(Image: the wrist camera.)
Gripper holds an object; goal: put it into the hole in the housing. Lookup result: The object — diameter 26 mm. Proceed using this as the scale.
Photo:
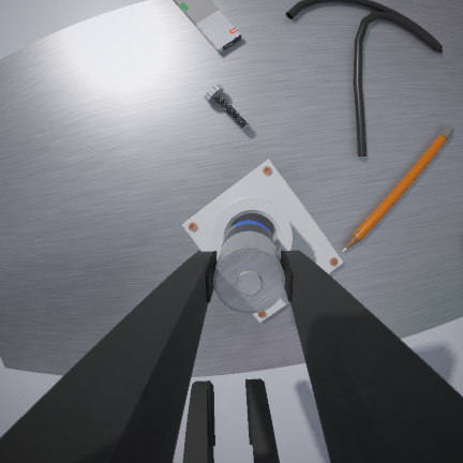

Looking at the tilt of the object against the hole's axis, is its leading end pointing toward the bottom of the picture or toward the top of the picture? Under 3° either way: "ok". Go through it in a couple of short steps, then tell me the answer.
Leading end at (248, 245)
50 mm back along its center line: (249, 282)
If it were straight, that would be at (248, 272)
The difference has a component of 9.9 px toward the bottom of the picture
At about 2.68 px/mm, that's 9.9 / 2.68 = 3.7 mm
Its back end leans asin(3.7 / 50) = 4° that way, so its leading end points toward the top of the picture
So: Up
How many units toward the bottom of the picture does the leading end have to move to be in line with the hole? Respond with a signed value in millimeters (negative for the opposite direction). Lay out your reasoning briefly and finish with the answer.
Leading end at (248, 245), hole at (252, 238)
Gap along the axis ≈ 8.2 mm
Pushed straight in, it lands at (248, 242)
Its miss has a component of 3.4 px toward the bottom of the picture
Scale that way ≈ 1.82 px/mm
Offset = 3.4 / 1.82 = 1.9 mm
So: -1.9
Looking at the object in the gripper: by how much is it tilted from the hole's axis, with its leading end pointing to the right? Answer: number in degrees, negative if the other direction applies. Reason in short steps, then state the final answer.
Leading end at (248, 245)
50 mm back along its center line: (249, 282)
If it were straight, that would be at (248, 272)
The difference has a component of 0.7 px to the right
At about 2.84 px/mm, that's 0.7 / 2.84 = 0.2 mm
Its back end leans asin(0.2 / 50) = 0° that way
So: 0
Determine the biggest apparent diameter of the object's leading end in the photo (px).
51
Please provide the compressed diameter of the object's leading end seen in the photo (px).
48
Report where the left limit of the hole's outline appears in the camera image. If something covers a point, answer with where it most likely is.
(227, 238)
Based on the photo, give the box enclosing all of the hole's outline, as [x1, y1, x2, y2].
[227, 213, 277, 263]
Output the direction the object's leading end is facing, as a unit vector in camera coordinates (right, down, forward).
[-0.02, -0.13, 0.99]
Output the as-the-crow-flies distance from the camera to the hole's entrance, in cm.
16.4 cm
